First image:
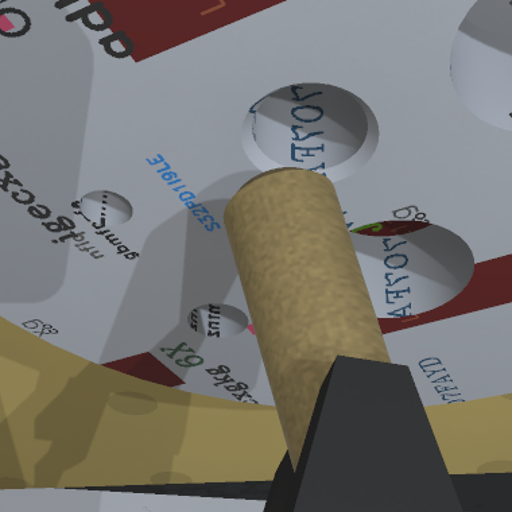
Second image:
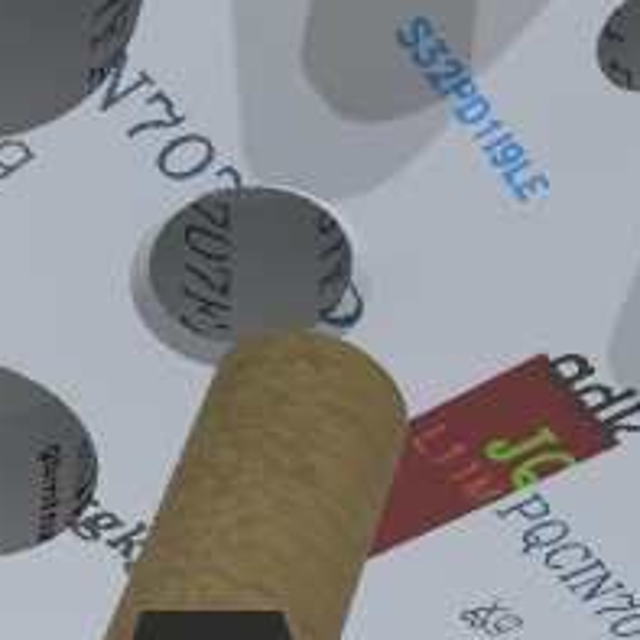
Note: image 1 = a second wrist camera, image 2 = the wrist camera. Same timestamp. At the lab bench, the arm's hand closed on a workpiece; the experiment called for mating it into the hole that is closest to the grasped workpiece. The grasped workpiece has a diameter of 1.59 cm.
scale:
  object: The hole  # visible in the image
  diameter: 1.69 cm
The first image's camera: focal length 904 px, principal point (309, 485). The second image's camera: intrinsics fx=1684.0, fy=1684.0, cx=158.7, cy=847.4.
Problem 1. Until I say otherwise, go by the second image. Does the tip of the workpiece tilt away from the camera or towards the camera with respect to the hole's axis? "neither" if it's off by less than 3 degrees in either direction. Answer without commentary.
away
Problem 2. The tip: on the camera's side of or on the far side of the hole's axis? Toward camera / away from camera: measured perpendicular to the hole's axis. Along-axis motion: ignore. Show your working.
The second image: tip at (315, 393), hole at (250, 283)
The first image: tip at (275, 195), hole at (310, 137)
Let g be the gap along the axis, d the offset away from the second image's camera, and s the offset to the right in the second image
s ≈ 5.1 mm
In the second image it looks 8.4 mm out along the axis: 0.68 g + 0.73 d - 0.02 s = 8.4
In the first image it looks 7.3 mm out along the axis: 0.72 g - 0.68 d - 0.14 s = 7.3
Solving: g = 11.8 mm, d = 0.7 mm
Answer: far side
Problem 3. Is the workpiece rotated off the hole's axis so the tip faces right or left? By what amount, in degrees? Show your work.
Tip at (315, 393)
20 mm back along its center line: (246, 579)
If it were straight, that would be at (320, 596)
The difference has a component of 74.0 px left
At about 13.65 px/mm, that's 74.0 / 13.65 = 5.4 mm
Its back end leans asin(5.4 / 20) = 16° that way, so its tip points right
Answer: right, 16 degrees
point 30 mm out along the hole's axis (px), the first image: (312, 312)
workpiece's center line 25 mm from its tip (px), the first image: (324, 355)
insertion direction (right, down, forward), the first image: [-0.01, -0.92, 0.39]
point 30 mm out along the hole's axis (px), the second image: (250, 574)
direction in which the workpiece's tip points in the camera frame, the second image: [0.30, -0.82, 0.49]
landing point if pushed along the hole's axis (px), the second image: (312, 286)
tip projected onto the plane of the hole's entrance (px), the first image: (276, 129)
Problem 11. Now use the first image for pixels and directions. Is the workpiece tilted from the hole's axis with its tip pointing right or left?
left
